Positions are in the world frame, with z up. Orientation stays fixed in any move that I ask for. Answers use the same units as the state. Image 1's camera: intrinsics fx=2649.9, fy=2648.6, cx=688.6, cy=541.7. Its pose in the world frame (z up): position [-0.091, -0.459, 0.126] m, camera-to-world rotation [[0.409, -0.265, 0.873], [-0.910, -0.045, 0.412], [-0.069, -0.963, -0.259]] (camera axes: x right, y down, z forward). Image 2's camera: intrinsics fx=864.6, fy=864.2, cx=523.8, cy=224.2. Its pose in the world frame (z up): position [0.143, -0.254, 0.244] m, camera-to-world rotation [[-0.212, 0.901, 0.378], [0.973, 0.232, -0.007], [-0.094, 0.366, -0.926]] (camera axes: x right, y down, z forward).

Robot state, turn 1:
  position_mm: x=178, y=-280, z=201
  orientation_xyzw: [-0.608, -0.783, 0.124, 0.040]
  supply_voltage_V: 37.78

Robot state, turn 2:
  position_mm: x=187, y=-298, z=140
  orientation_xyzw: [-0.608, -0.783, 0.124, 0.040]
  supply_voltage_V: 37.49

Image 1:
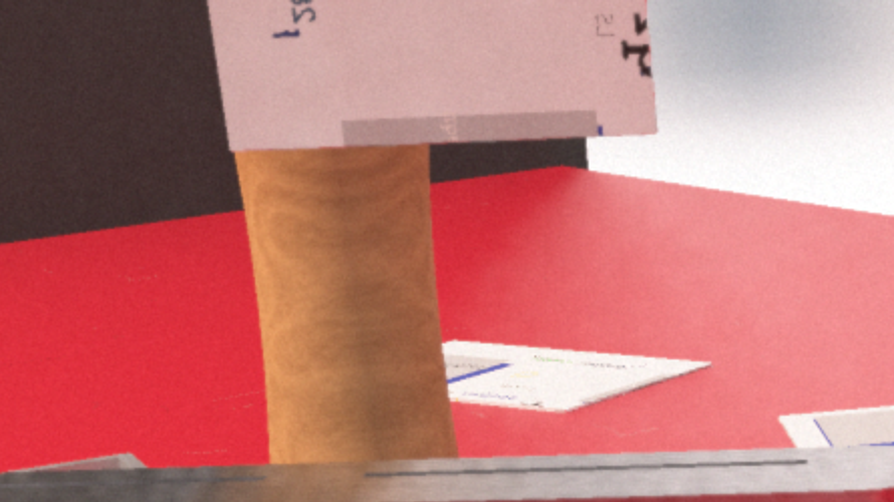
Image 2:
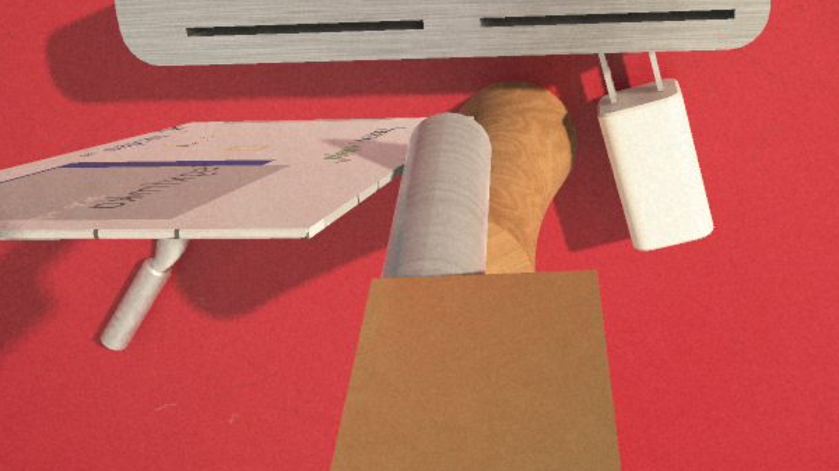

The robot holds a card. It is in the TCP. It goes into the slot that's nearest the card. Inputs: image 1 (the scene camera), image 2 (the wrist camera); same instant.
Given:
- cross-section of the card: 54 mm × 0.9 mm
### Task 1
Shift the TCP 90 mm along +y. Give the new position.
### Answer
x=187, y=-208, z=140

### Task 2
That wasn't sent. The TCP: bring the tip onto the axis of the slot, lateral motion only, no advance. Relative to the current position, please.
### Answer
x=-7, y=-19, z=0
